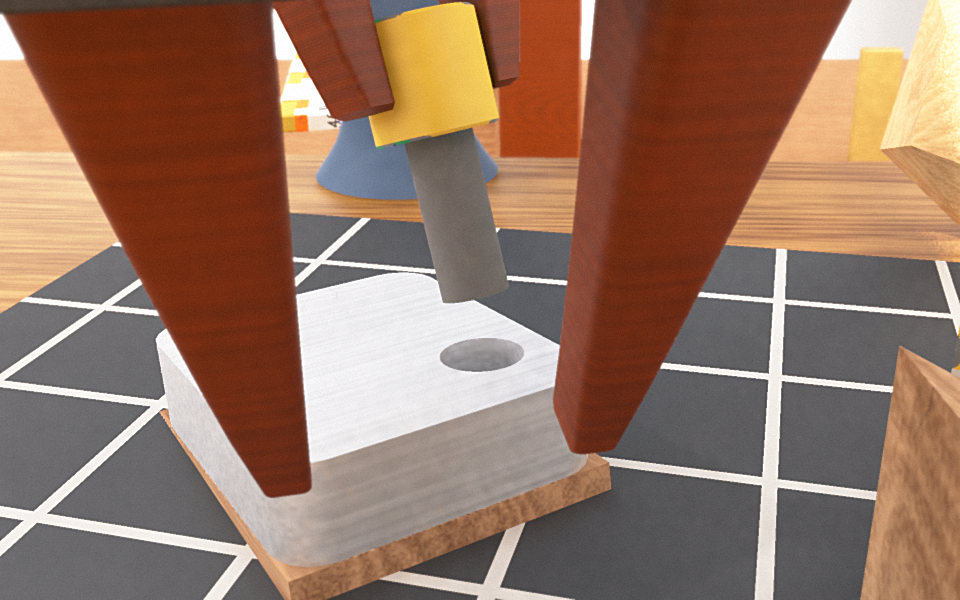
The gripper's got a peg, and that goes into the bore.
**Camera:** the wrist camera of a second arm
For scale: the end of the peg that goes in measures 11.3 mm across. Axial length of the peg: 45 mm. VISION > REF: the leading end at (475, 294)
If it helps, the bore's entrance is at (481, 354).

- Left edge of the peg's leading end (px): (442, 301)
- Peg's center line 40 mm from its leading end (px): (418, 51)
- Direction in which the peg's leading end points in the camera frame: [0.23, 0.96, 0.16]
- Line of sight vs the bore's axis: 67 degrees
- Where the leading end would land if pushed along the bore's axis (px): (479, 355)
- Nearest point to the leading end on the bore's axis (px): (478, 292)
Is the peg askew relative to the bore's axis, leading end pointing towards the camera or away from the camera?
Towards
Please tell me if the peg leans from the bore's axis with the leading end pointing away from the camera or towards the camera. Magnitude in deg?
Towards, 11 degrees
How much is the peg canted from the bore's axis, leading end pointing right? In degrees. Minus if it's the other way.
10
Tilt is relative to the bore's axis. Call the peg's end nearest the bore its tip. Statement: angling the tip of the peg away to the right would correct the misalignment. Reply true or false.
false
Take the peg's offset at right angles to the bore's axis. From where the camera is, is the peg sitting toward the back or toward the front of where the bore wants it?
front
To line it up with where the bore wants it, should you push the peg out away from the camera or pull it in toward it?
Push out
